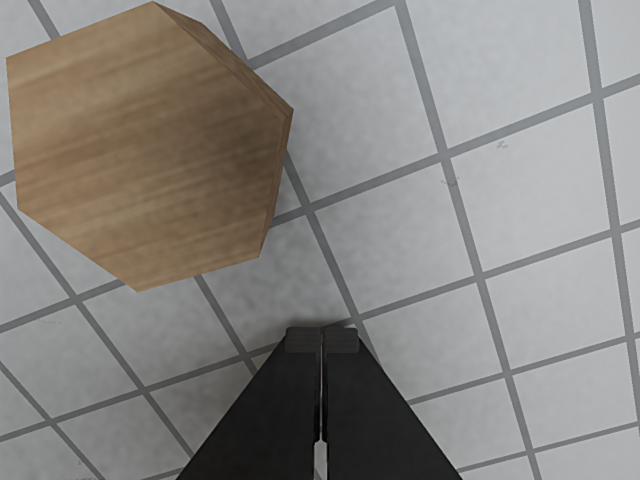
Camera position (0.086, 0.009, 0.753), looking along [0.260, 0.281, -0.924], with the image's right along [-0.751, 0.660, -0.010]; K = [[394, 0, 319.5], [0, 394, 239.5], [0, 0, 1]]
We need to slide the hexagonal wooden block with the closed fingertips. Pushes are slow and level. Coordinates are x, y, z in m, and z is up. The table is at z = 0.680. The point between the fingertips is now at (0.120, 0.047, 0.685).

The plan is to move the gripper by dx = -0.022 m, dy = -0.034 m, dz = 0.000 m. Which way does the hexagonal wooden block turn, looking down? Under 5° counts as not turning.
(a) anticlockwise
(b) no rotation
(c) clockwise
a
